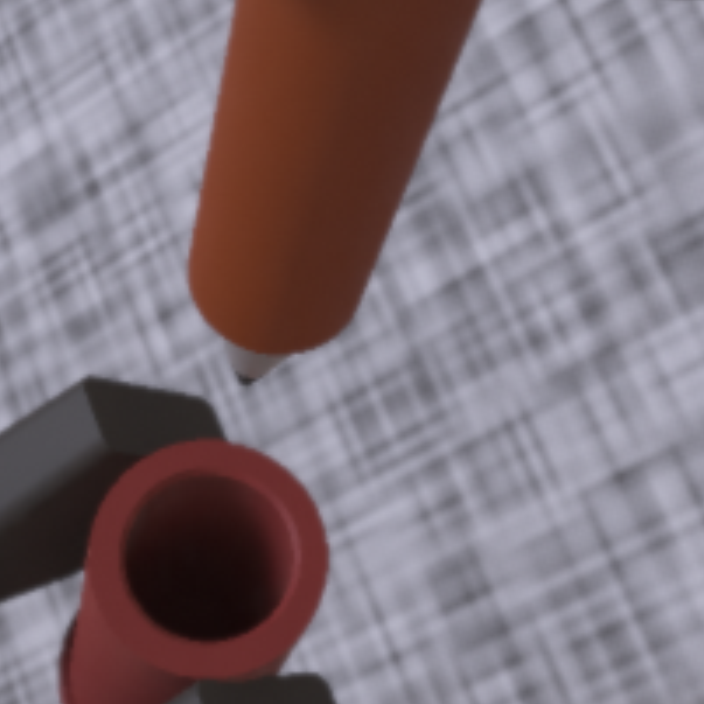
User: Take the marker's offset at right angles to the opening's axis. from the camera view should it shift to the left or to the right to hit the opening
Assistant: to the right

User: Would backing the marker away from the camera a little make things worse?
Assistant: Yes

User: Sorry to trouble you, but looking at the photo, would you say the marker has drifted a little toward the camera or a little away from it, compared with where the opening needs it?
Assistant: away

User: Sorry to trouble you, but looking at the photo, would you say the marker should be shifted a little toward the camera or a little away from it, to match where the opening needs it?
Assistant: toward
